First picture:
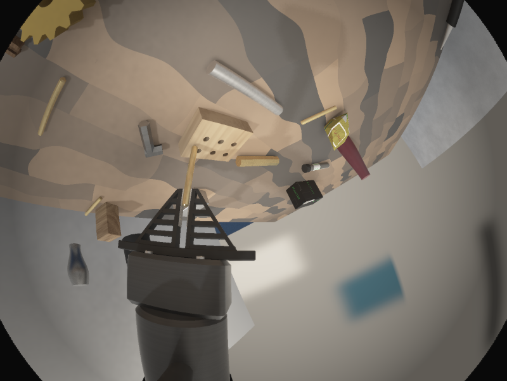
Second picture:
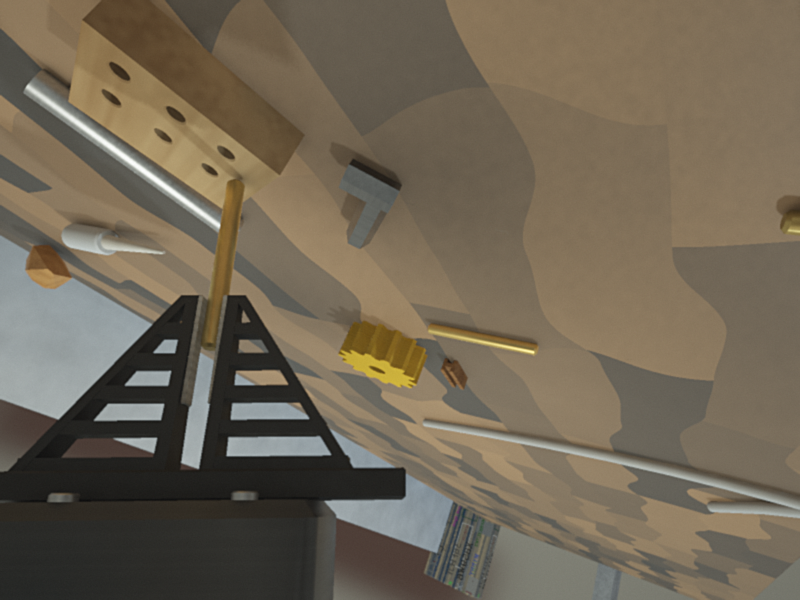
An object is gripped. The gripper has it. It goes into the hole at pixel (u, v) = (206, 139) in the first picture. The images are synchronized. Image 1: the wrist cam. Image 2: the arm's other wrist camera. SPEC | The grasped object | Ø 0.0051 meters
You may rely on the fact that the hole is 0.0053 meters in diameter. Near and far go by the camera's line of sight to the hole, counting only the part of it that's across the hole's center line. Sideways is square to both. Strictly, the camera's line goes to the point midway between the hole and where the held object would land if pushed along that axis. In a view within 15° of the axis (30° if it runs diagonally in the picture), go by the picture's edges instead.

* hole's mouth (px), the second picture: (208, 170)

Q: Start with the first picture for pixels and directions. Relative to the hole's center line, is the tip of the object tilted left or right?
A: right

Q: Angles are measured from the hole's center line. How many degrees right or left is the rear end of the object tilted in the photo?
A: 21.8° left.
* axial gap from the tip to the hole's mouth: 1.9 mm
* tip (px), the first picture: (194, 146)
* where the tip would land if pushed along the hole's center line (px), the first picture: (194, 145)

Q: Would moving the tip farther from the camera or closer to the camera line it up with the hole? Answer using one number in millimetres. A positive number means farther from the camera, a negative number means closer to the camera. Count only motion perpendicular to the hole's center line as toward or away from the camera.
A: -2.0

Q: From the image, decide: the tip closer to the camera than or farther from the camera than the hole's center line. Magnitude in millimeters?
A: 2.0 mm farther
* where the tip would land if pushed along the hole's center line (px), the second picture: (239, 177)
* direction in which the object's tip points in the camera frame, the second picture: [-0.01, -0.92, 0.40]
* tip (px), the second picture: (236, 182)
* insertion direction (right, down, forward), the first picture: [-0.38, -0.86, 0.35]
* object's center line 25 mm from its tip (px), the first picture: (189, 173)
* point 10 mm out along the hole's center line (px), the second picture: (191, 195)

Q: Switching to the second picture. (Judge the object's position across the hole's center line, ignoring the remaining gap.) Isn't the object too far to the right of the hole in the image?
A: Yes
